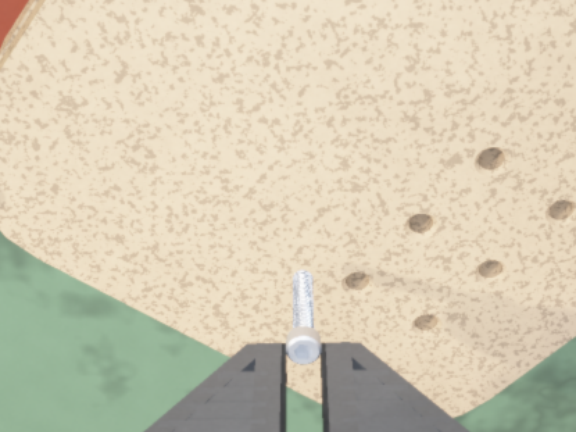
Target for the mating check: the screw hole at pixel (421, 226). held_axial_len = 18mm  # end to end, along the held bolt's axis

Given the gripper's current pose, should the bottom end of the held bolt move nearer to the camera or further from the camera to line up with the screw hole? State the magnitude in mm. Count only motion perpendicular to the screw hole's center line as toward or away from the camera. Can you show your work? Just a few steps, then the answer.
Tip at (302, 278), screw hole at (421, 226)
Gap along the axis ≈ 5.4 mm
Pushed straight in, it lands at (302, 254)
Its miss has a component of 20.1 px further from the camera
Scale that way ≈ 5.17 px/mm
Offset = 20.1 / 5.17 = 3.9 mm
Answer: 3.9 mm nearer
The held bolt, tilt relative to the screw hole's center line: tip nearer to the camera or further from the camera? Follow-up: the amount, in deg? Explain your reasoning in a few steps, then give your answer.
If it were straight, the held bolt would be seen about 42° from end-on
It's seen about 32° from end-on
Its rear end leans 42 - 32 = 10° nearer to the camera, so its tip points further from the camera
Answer: 10 degrees further
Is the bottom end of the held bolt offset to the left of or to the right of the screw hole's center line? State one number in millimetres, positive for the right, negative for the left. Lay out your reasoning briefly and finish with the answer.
Tip at (302, 278), screw hole at (421, 226)
Gap along the axis ≈ 5.4 mm
Pushed straight in, it lands at (302, 254)
Its miss has a component of 120.0 px to the left
Scale that way ≈ 6.72 px/mm
Offset = 120.0 / 6.72 = 17.9 mm
Answer: -17.9
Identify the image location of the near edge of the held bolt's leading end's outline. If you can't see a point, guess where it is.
(301, 269)
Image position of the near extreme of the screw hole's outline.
(421, 216)
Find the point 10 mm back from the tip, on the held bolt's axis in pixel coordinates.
(303, 316)
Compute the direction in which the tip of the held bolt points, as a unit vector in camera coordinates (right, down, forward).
[-0.04, -0.58, 0.81]
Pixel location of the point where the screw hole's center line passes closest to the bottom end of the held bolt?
(424, 249)
